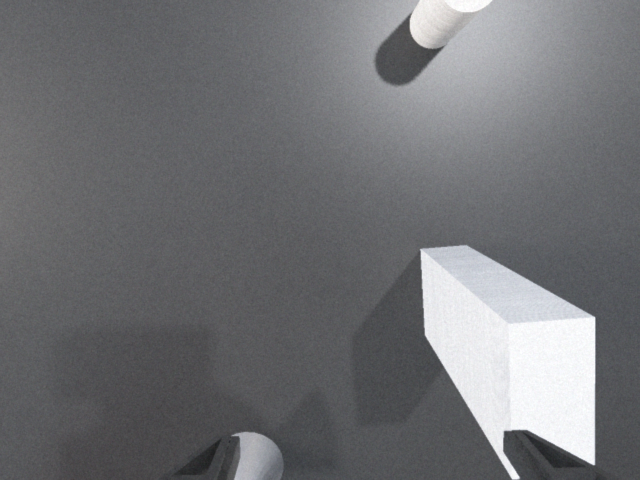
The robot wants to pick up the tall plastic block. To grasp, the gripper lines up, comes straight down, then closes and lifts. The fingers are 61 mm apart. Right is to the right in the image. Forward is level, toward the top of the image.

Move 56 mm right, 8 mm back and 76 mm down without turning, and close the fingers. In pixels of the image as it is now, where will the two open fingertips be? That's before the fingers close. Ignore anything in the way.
[416, 353] and [573, 349]

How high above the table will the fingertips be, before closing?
77 mm

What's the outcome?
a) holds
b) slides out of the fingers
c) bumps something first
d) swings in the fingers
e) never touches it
a
